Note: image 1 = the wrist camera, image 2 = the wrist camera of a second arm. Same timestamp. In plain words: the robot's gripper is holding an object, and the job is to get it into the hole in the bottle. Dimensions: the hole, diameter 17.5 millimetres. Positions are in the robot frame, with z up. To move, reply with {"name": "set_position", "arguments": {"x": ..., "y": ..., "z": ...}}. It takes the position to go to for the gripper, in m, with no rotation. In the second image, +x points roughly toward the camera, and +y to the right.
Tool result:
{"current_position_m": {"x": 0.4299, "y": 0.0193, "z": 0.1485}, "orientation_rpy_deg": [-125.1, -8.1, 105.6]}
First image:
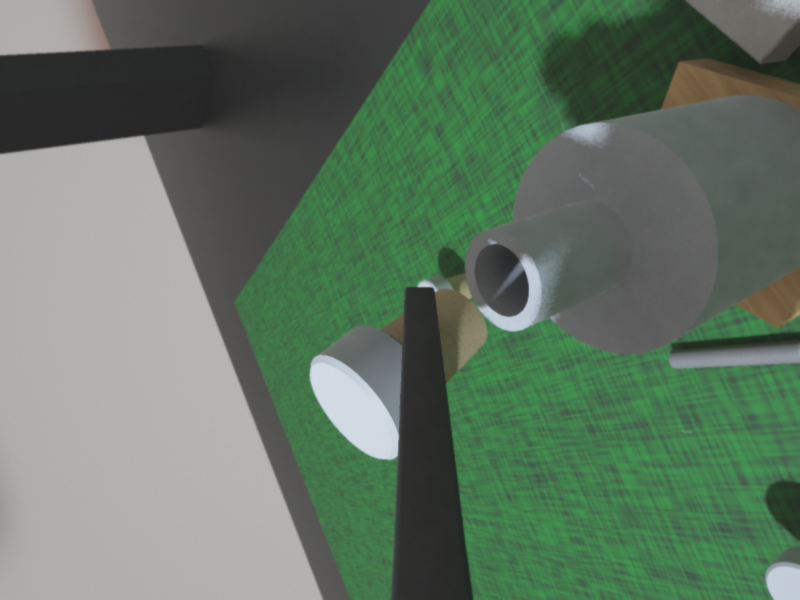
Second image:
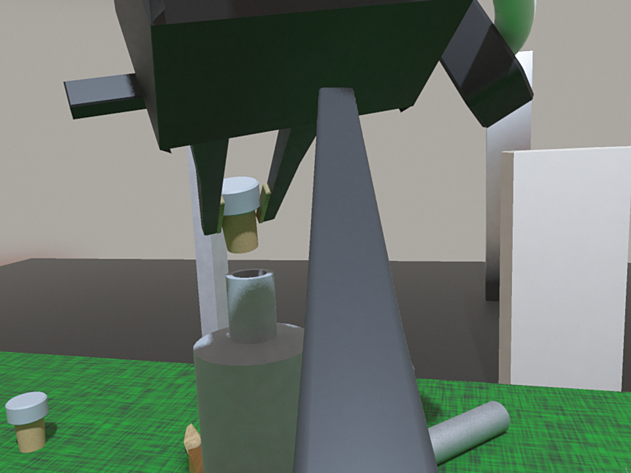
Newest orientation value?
[-125.1, -8.1, 105.6]
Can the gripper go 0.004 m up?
{"name": "set_position", "arguments": {"x": 0.4299, "y": 0.0193, "z": 0.1525}}
